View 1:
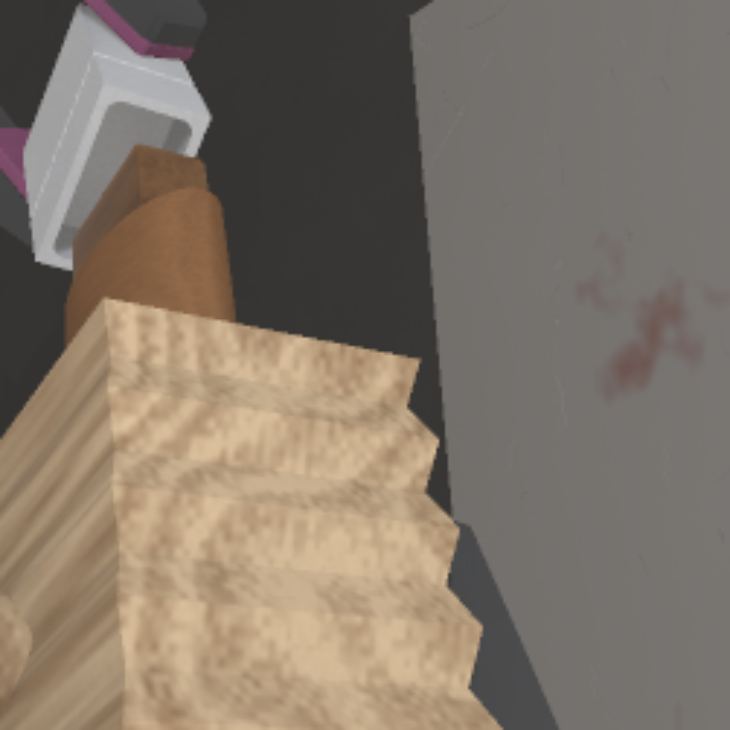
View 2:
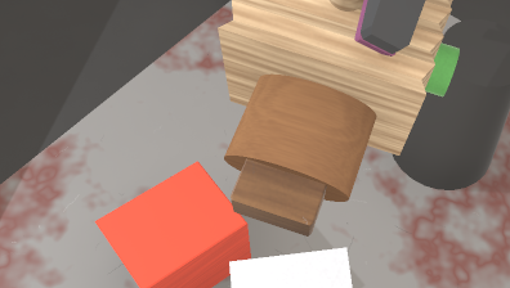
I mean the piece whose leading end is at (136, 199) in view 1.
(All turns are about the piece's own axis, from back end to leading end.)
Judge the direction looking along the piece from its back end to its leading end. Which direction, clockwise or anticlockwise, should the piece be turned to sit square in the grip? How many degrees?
28° anticlockwise

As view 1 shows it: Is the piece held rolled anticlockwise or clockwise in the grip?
Clockwise

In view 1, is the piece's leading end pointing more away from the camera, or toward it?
Away
